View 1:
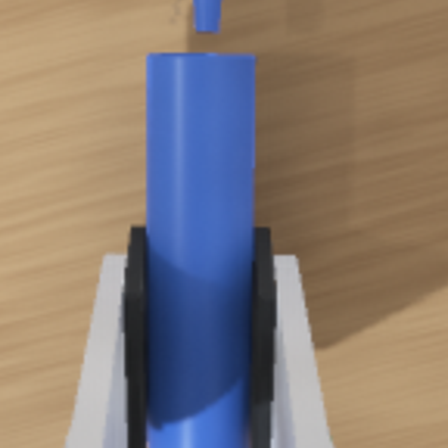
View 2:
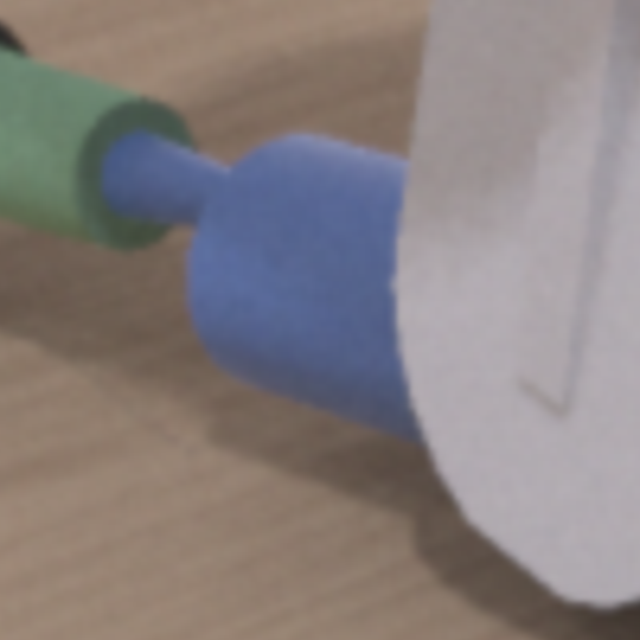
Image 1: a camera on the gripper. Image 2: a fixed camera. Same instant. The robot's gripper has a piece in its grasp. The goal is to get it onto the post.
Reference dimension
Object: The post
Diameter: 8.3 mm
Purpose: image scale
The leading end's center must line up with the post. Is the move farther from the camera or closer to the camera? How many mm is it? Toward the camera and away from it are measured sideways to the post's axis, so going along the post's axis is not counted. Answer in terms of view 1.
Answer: closer, 1.7 mm
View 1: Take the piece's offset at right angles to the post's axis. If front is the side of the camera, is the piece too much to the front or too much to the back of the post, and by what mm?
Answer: Too much to the back, 1.7 mm.
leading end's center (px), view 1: (200, 53)
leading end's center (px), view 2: (286, 261)
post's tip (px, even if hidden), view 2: (266, 213)
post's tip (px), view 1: (207, 31)
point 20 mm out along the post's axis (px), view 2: (544, 295)
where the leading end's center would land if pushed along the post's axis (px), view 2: (256, 252)
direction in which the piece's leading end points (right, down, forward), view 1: [0.00, -0.97, -0.25]
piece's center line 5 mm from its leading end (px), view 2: (352, 282)
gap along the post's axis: 2.3 mm
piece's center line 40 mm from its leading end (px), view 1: (199, 409)
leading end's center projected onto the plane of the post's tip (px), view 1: (200, 32)
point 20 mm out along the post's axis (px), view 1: (206, 220)
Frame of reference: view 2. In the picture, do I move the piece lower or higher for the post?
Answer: Move it higher in the picture.
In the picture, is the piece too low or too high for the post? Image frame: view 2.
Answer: It's too low in the picture.
